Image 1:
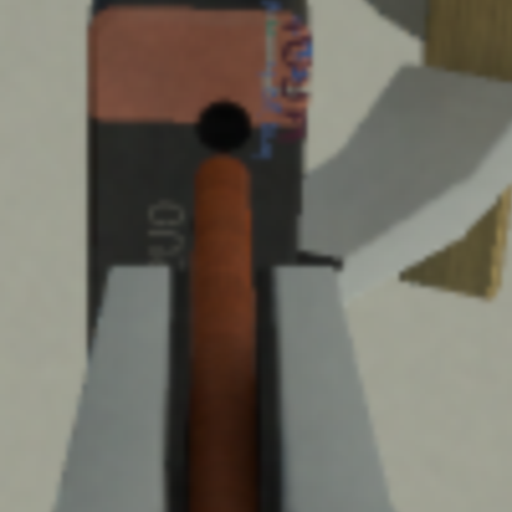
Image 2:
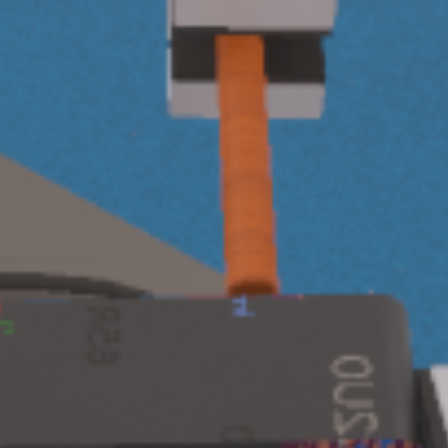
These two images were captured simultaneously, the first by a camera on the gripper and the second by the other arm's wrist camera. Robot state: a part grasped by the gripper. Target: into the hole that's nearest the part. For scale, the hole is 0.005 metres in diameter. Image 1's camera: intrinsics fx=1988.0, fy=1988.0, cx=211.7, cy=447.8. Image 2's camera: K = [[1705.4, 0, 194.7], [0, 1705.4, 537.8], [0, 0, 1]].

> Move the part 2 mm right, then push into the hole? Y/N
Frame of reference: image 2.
Yes. It's already straight, so go ahead.
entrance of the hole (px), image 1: (223, 126)
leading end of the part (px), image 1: (221, 178)
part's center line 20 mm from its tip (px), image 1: (222, 293)
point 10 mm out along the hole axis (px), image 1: (224, 177)
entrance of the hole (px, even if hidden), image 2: (282, 344)
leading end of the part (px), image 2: (252, 298)
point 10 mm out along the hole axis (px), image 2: (276, 259)
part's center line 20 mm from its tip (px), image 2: (244, 139)
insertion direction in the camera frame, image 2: [0.02, 0.83, -0.56]
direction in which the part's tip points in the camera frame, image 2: [0.02, 0.83, -0.56]
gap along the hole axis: 6 mm
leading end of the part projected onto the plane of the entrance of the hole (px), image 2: (255, 346)
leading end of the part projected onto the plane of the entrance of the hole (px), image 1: (221, 151)
